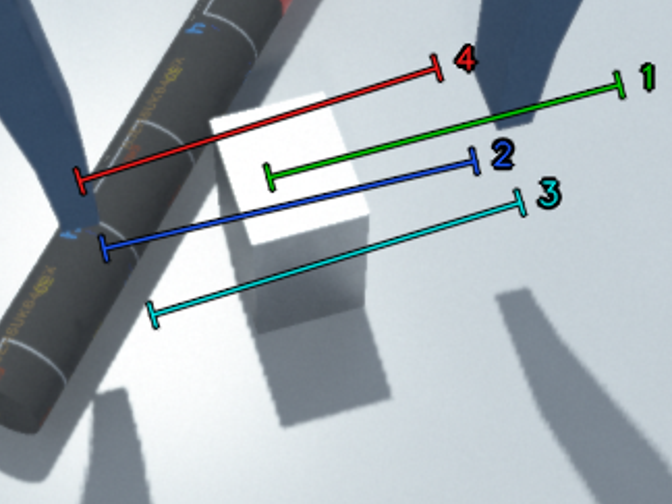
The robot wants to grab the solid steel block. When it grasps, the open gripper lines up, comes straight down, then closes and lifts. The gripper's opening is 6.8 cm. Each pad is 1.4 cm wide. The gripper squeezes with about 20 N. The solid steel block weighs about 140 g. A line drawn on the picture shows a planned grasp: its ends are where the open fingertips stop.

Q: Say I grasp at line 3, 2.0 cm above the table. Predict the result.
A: It's held firmly, and lifts cleanly.
